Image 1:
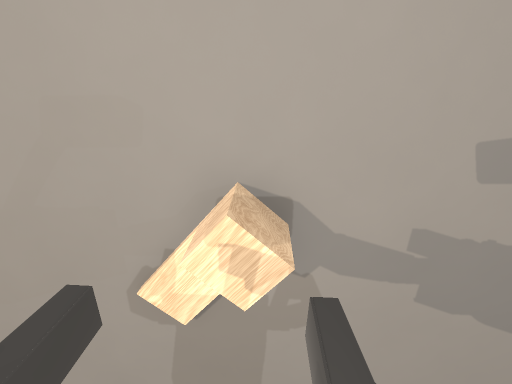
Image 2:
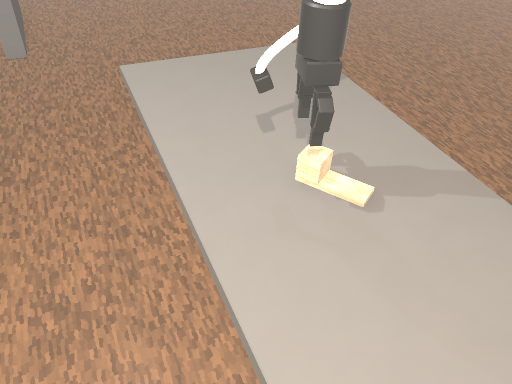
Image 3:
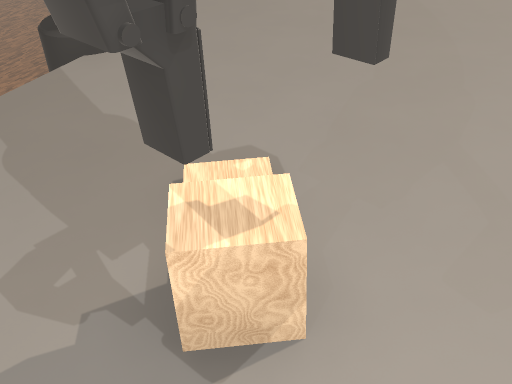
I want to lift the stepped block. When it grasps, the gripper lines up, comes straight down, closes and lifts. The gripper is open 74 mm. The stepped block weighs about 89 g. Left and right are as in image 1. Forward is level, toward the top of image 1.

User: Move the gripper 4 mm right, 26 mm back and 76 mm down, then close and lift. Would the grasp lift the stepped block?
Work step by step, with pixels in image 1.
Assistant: Open fingertips: (182, 247) and (294, 252)
Their height above the table: 26 mm
Way in: clear.
The fingers overlap it by 26 mm from their tips.
Width at the pads: 64 mm
Once gripped, the pads press on it head-on.
Weight: about 89 g
Center of mass: (226, 252), 13 mm horizontally from the middle of where it's gripped
The pads can hold that.
Answer: Yes

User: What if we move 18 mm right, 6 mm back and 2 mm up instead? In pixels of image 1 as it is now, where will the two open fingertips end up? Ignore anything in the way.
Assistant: (148, 325) and (360, 337)

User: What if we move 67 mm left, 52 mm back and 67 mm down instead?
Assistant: (80, 284) and (187, 289)

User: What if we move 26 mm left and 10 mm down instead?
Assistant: (50, 283) and (236, 293)

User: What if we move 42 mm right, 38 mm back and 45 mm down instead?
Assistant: (233, 299) and (366, 305)

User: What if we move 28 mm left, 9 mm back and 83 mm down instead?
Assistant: (136, 218) and (245, 223)

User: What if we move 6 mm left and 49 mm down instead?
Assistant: (143, 233) and (282, 239)
